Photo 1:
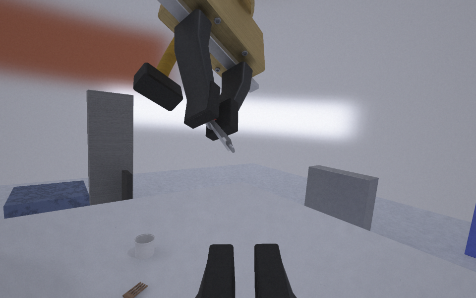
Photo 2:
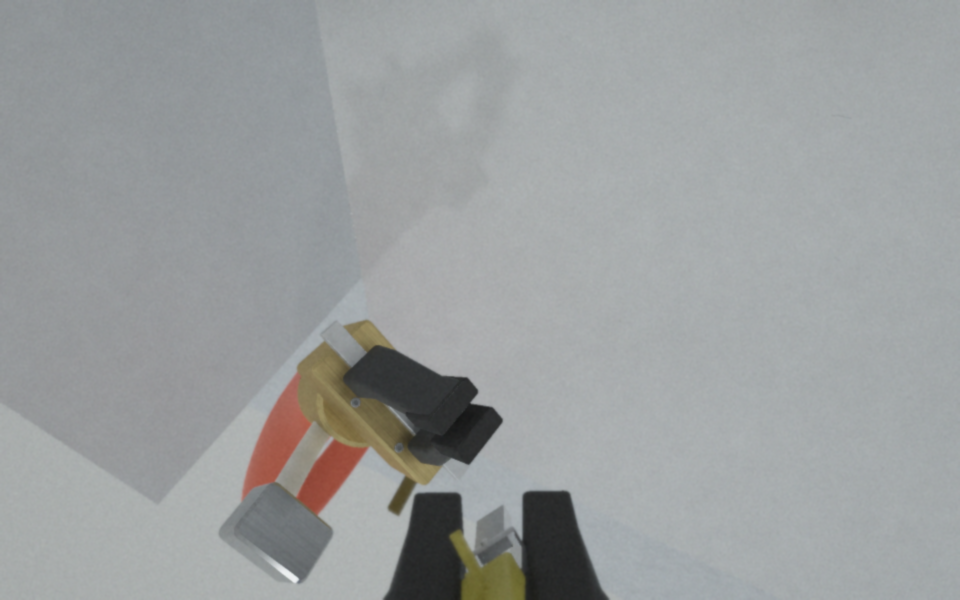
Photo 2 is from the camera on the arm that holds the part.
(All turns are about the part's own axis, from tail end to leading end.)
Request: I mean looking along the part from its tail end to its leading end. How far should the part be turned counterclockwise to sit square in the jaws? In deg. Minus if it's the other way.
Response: -30
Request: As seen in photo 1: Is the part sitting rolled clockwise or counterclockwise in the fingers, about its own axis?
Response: clockwise
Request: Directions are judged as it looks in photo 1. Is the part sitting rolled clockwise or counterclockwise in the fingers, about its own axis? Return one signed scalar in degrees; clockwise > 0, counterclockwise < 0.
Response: 30
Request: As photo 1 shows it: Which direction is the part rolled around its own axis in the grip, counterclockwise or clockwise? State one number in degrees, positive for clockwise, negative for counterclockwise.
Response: 30
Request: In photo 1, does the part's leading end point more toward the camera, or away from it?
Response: toward
